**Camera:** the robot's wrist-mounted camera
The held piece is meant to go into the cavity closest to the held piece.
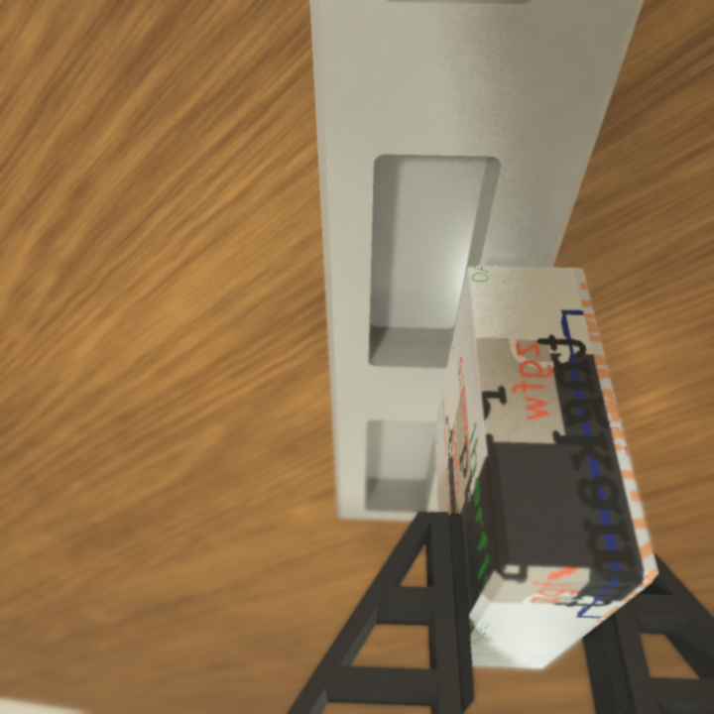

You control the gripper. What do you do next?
Shift the held piece 10.2 mm left and 10.9 mm to the near side. Then push it straight in.
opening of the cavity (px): [423, 280]
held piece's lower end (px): [495, 359]
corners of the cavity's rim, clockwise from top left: [373, 153], [502, 156], [457, 368], [368, 366]
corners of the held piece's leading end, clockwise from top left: [472, 264], [575, 267], [511, 427], [438, 425]
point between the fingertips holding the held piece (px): [514, 526]
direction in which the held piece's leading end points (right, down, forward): [0.03, -0.81, 0.59]
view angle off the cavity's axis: 45 degrees
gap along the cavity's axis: 8.8 mm
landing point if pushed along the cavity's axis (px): [490, 319]
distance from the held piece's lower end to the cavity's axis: 15.0 mm
